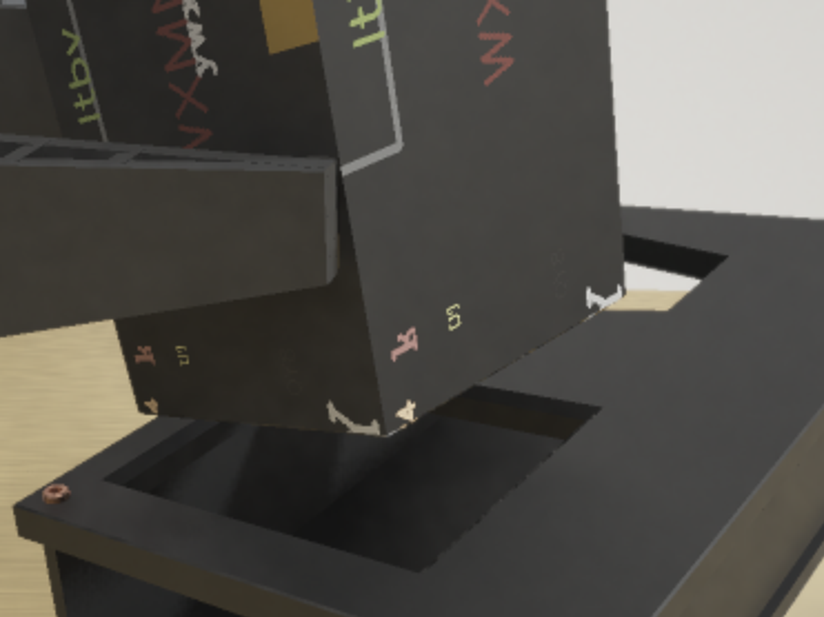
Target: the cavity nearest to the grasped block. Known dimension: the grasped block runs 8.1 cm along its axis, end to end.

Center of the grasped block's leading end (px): [369, 359]
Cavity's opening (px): [350, 443]
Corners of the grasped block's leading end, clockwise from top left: [139, 415], [356, 305], [626, 298], [387, 438]
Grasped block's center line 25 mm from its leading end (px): [341, 201]
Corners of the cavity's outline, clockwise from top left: [116, 477], [303, 358], [587, 409], [416, 564]
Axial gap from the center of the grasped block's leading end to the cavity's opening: 15.3 mm
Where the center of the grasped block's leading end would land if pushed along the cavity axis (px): [368, 446]
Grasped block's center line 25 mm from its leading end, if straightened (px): [371, 199]

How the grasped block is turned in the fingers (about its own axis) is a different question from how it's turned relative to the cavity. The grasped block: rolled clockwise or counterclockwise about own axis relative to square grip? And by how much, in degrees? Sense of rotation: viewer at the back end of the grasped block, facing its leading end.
24.7 degrees clockwise

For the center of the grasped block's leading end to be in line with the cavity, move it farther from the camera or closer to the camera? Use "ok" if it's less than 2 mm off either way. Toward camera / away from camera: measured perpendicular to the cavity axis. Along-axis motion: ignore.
ok

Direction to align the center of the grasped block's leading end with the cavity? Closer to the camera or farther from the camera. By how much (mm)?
1.1 mm farther

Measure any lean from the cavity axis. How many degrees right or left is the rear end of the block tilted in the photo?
10.0° left.

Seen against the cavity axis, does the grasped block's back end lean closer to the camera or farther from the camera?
Farther

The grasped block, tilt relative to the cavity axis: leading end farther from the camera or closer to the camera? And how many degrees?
6.1 degrees closer

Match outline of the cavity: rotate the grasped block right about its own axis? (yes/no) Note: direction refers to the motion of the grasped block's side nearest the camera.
Yes

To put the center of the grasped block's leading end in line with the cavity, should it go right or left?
Left
